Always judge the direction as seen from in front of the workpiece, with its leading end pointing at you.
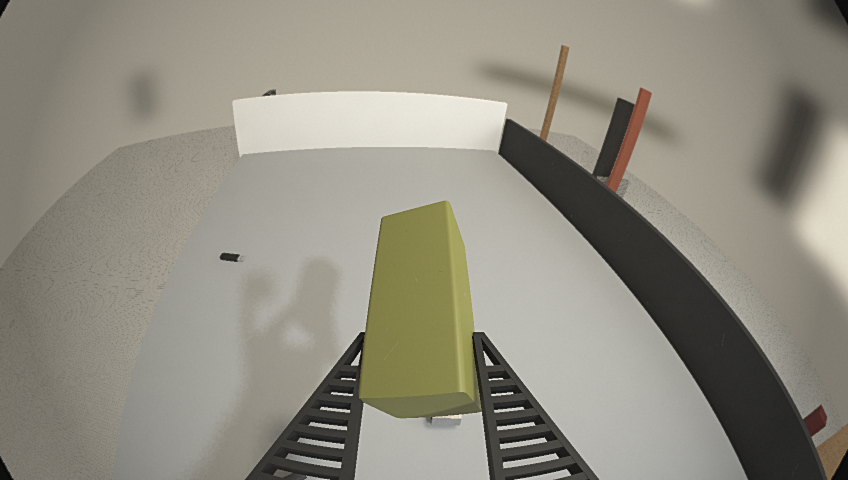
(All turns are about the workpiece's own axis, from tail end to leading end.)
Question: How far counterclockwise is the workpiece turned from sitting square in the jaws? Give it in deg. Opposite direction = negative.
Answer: -18.7
